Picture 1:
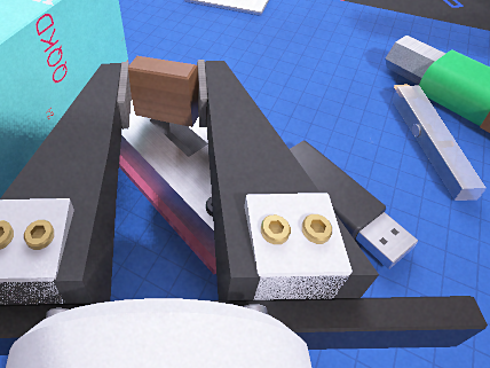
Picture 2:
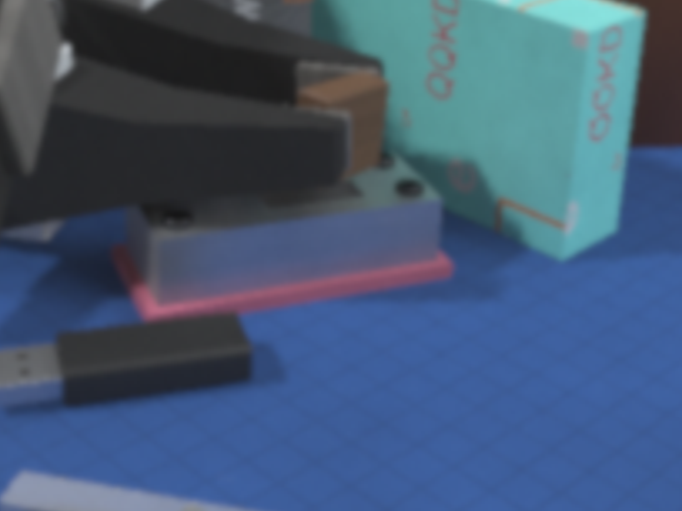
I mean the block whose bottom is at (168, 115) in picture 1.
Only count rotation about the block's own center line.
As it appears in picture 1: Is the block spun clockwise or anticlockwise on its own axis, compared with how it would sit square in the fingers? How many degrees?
Clockwise, 23 deg
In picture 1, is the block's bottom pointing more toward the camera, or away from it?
Away
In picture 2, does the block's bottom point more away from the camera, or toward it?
Away
